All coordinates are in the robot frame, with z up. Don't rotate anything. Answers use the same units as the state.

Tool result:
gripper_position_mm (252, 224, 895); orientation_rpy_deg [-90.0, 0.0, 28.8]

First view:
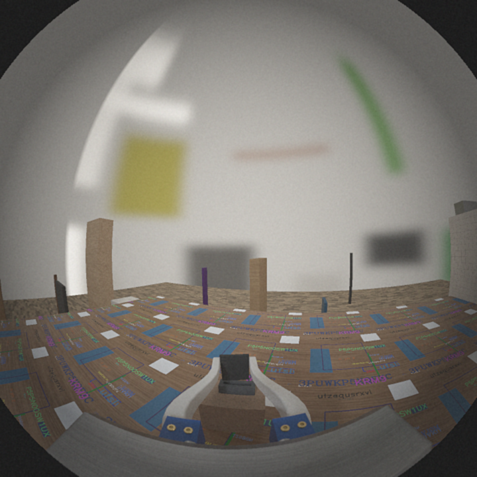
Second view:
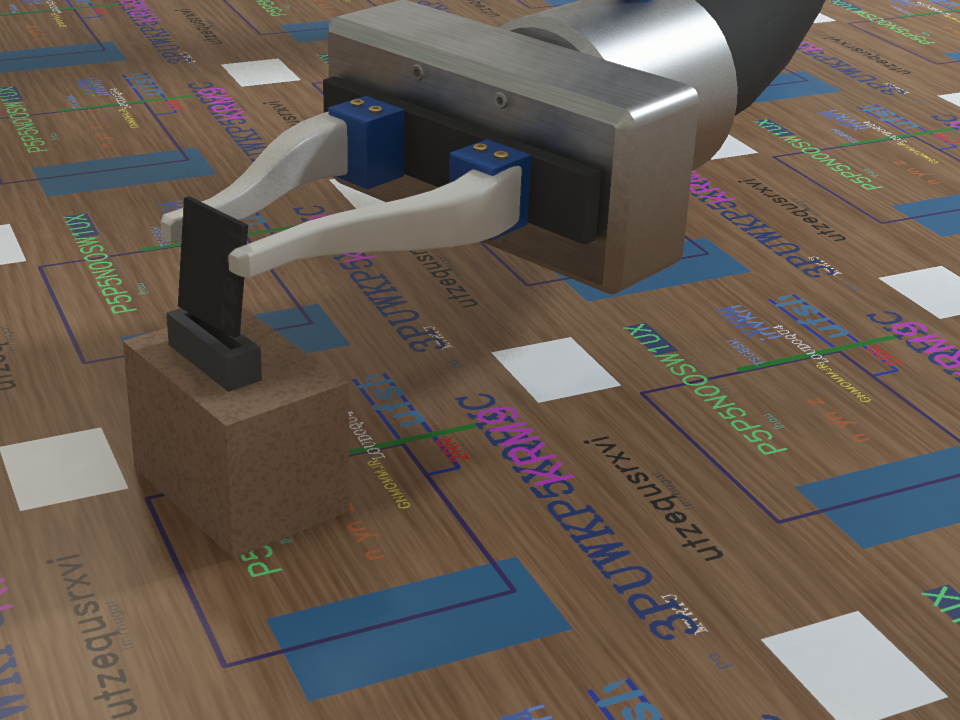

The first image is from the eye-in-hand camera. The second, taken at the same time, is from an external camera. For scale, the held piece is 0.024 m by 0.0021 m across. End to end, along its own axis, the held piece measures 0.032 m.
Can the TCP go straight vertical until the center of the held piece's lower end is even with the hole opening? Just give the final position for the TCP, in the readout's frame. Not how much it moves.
(252, 224, 891)
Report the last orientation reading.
[-90.0, 0.0, 28.8]
